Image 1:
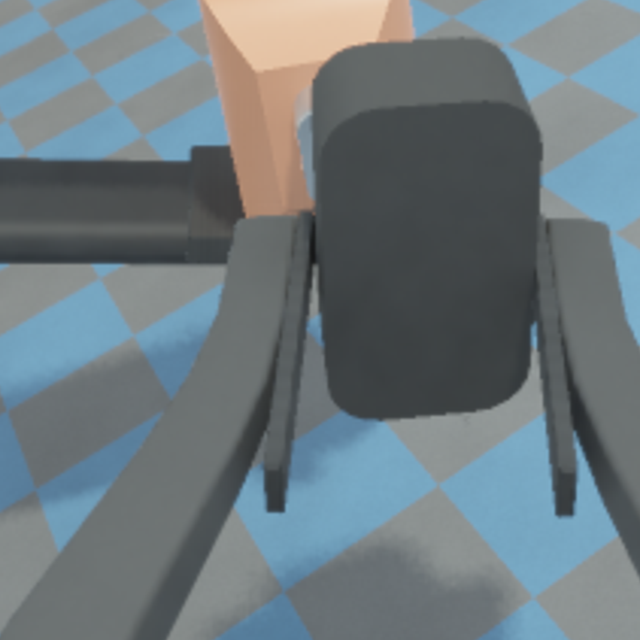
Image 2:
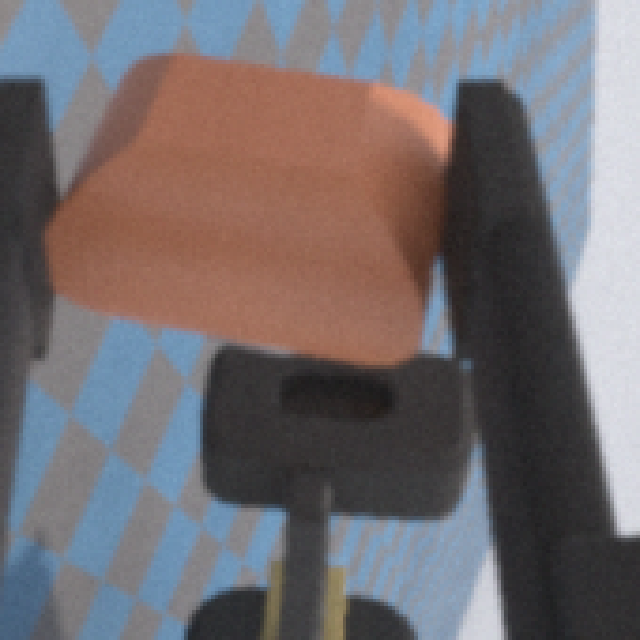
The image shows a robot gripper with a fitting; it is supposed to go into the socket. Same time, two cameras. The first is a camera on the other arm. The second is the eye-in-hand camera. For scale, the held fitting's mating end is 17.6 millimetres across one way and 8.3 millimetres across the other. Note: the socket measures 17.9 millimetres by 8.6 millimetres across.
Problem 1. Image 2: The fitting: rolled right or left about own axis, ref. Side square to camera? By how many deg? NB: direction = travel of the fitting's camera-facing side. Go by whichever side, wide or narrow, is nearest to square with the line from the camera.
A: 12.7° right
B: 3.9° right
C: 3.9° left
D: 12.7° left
D
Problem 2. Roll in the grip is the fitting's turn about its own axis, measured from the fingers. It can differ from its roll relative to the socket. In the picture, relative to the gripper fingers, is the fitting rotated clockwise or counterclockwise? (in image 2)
It's rotated clockwise.
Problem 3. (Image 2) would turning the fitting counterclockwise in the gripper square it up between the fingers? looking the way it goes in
yes
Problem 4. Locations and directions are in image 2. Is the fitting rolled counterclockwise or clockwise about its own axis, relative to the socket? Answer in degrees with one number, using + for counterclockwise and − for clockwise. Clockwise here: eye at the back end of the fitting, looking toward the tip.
-7.0
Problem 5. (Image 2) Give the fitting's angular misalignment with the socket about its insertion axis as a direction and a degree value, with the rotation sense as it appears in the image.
clockwise 7.0 deg
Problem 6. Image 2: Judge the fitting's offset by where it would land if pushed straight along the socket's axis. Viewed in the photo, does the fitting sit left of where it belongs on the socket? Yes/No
Yes
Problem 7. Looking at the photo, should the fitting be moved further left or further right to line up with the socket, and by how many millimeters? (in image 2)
Further right, 12 mm
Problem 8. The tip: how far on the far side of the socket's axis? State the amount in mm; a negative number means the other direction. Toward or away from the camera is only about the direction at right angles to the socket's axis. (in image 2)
-8
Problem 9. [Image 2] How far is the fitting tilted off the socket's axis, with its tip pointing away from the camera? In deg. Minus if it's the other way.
-0.1
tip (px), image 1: (330, 160)
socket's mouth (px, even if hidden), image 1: (415, 191)
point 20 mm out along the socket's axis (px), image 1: (394, 104)
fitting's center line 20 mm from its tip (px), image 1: (320, 87)
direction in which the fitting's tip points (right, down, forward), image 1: [0.13, 0.44, -0.89]
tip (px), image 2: (256, 325)
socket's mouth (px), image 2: (334, 393)
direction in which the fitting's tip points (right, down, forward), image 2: [0.00, 0.76, 0.65]
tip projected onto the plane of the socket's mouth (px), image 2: (255, 431)
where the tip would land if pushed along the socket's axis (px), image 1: (347, 272)
